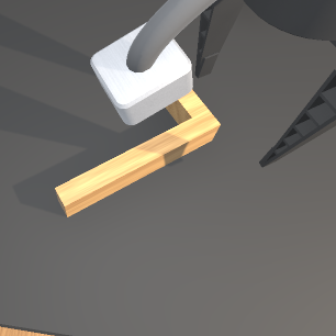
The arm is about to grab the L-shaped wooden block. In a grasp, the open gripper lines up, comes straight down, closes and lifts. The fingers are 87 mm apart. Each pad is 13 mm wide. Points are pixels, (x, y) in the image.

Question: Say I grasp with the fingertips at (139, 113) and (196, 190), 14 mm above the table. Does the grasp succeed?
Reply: Yes
